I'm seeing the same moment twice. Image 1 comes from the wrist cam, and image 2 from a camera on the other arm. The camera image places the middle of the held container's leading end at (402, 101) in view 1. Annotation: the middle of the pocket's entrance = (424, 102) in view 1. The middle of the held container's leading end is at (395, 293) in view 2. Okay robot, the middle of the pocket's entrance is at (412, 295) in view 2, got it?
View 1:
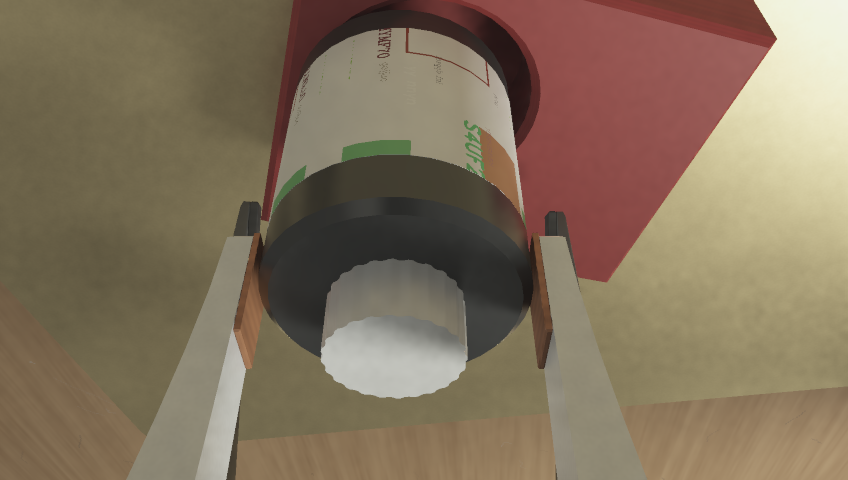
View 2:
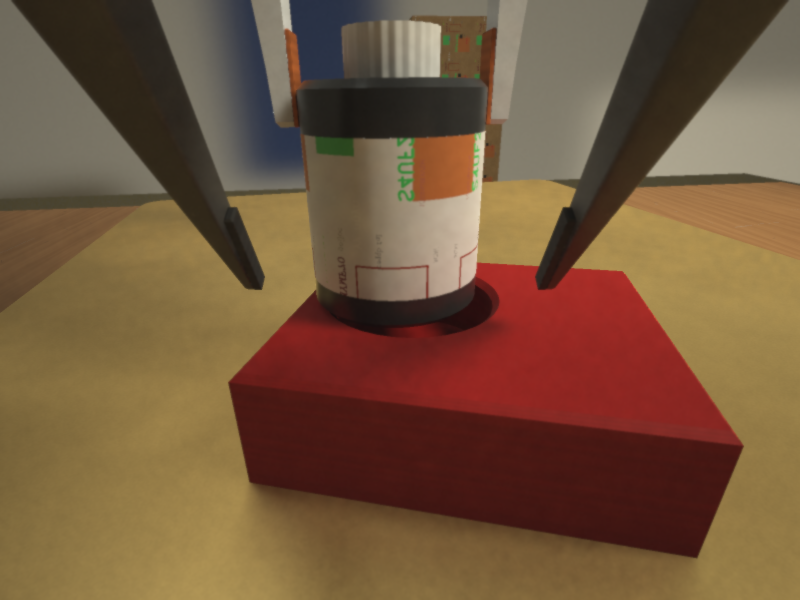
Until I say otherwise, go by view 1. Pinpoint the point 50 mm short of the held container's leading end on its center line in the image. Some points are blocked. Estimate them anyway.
(397, 254)
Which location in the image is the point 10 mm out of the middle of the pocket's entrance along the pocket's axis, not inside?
(424, 127)
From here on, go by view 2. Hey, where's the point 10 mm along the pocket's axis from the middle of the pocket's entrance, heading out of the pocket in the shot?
(412, 266)
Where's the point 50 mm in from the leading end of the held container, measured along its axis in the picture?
(392, 129)
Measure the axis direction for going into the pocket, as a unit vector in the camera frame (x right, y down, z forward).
[0.01, 0.91, 0.42]
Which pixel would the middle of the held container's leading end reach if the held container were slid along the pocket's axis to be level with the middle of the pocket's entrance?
(395, 294)
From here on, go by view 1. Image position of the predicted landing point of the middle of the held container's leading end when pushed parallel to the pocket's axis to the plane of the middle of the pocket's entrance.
(402, 100)
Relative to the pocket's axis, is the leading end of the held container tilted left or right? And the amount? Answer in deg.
0°
